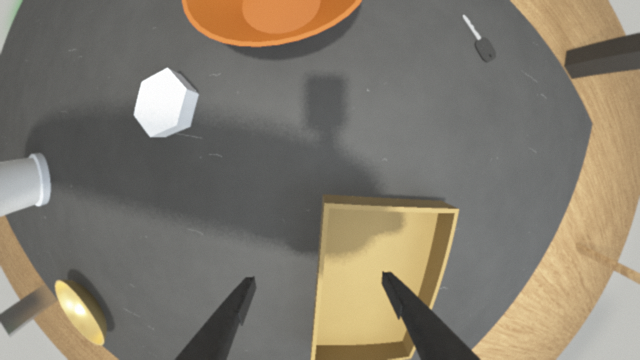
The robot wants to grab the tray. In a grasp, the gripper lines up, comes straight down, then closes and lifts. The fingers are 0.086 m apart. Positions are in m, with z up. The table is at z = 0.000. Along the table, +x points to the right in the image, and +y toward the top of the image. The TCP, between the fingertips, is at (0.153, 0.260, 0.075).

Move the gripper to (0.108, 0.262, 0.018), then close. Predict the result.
A finger hits the tray on the way in.

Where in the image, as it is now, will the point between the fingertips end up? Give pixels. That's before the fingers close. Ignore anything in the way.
(266, 245)

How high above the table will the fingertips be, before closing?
0.018 m

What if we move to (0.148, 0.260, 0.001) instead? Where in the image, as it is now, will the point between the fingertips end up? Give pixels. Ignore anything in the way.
(311, 239)

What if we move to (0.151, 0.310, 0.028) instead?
(314, 195)
